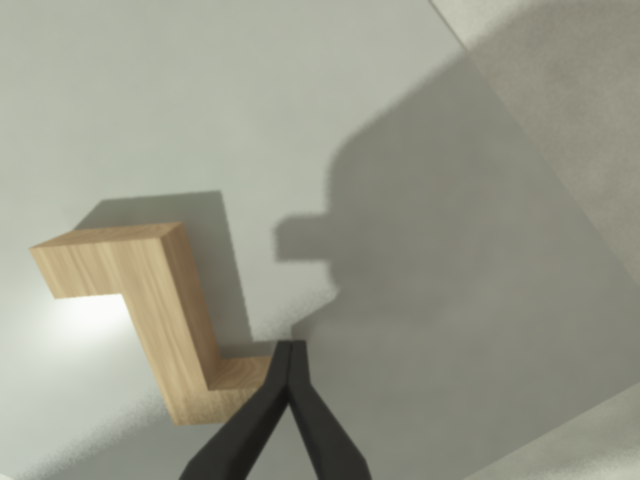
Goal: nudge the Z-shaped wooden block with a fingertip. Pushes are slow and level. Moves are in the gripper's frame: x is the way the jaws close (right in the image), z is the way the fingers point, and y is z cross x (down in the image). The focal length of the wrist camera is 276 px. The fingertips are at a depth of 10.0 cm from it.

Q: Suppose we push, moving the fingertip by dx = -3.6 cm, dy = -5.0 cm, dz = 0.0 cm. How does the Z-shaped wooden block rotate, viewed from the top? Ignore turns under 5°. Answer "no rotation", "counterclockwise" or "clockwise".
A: counterclockwise

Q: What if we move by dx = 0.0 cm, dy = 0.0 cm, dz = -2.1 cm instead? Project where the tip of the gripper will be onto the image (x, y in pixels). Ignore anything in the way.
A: (286, 406)

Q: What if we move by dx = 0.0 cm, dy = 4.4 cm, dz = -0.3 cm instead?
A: (297, 440)
